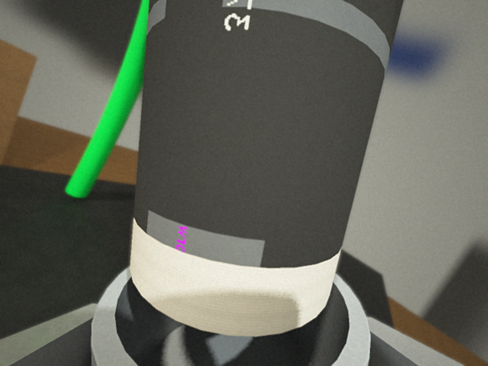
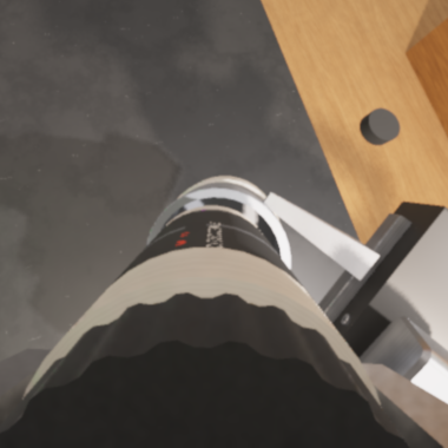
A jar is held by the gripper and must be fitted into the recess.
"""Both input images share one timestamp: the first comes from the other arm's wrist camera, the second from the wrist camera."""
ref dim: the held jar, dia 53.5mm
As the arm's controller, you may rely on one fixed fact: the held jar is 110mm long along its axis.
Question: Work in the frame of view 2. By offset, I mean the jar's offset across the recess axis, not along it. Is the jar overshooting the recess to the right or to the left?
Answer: left
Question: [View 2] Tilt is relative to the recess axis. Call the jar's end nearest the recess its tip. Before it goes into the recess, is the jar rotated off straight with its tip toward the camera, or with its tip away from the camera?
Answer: It's rotated with its tip away from the camera.
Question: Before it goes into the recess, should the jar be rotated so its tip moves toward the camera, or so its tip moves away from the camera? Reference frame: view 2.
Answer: It should be rotated so its tip moves toward the camera.
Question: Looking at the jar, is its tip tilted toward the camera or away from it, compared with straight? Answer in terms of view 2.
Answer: away
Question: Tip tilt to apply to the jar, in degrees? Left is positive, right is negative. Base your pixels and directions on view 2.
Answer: -4.1°
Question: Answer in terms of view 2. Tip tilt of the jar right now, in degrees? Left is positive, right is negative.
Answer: +4.1°
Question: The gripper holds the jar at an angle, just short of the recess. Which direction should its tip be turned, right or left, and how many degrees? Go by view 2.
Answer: Right, 4.1 degrees
